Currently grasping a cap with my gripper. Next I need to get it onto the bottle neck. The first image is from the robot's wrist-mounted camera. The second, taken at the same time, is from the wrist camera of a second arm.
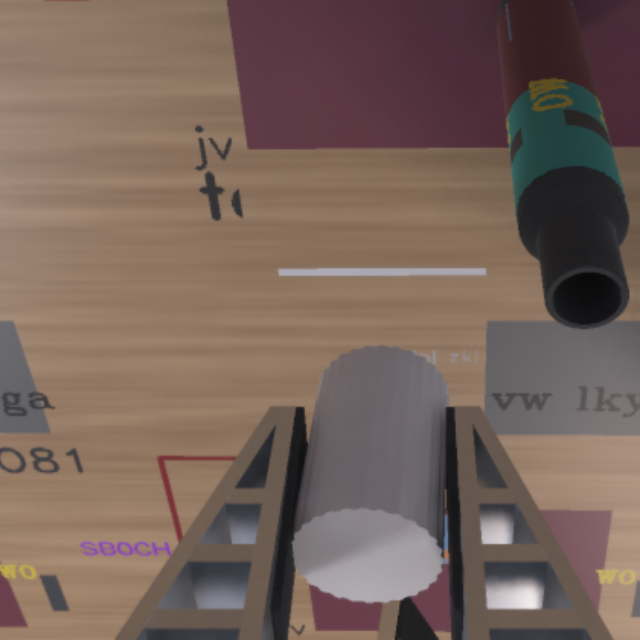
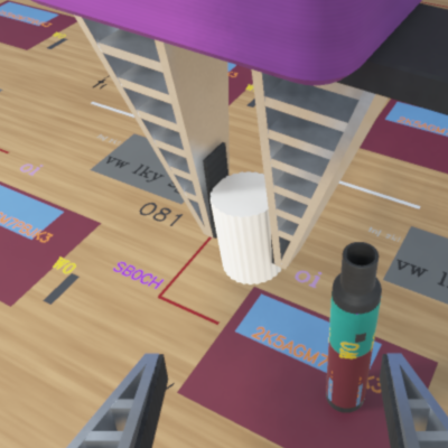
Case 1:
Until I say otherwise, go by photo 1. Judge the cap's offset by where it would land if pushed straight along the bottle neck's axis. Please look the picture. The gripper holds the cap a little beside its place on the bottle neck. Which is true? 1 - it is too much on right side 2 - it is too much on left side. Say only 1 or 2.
2
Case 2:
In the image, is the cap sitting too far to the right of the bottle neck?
No
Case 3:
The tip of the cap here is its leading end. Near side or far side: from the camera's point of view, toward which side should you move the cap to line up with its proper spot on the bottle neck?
Near side
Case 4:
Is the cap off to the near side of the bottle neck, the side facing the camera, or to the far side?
far
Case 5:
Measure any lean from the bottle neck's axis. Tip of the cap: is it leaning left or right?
Right.
